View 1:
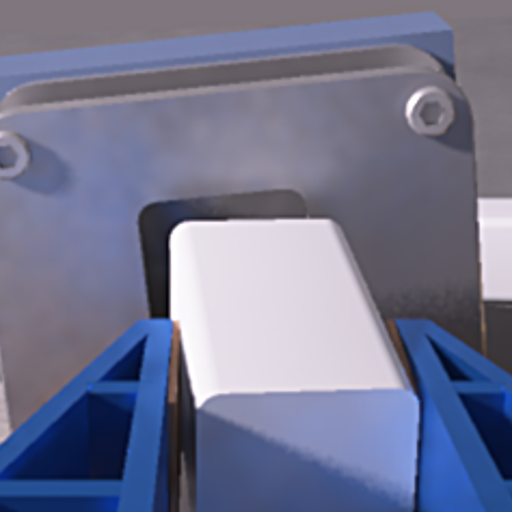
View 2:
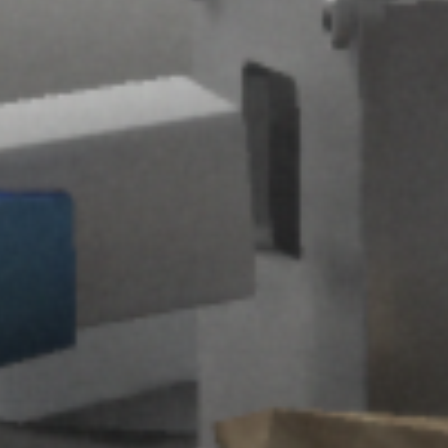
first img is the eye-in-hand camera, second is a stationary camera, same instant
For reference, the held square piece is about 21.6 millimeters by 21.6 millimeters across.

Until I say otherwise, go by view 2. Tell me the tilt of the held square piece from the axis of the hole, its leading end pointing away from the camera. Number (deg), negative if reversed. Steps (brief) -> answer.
If it were straight, the held square piece would be seen about 74° from end-on
It's seen about 71° from end-on
Its back end leans 74 - 71 = 3° towards the camera, so its leading end points away from the camera
So: 3

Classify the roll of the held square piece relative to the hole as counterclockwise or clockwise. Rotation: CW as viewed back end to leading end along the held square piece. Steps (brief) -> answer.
Across its leading end, its midline runs from (209, 91) to (223, 278)
Matched to the hole, that would run from (206, 89) to (226, 280)
So it's rolled about 6° clockwise
So: clockwise

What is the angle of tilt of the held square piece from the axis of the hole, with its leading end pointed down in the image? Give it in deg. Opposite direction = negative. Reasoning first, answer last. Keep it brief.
Leading end at (216, 185)
10 mm back along its center line: (131, 199)
If it were straight, that would be at (129, 190)
The difference has a component of 9.2 px down in the image
At about 9.08 px/mm, that's 9.2 / 9.08 = 1.0 mm
Its back end leans asin(1.0 / 10) = 6° that way, so its leading end points up in the image
So: -6
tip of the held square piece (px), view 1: (256, 300)
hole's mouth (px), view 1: (228, 276)
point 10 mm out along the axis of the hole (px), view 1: (228, 299)
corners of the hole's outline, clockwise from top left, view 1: (135, 203), (304, 186), (319, 346), (154, 362)
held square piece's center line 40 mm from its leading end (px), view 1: (294, 446)
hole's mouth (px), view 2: (271, 165)
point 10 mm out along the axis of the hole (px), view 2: (185, 170)
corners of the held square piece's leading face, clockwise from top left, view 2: (176, 71), (244, 112), (257, 302), (189, 254)
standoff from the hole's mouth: 7.4 mm
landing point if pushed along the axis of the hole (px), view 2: (280, 181)
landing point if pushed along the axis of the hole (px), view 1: (254, 283)
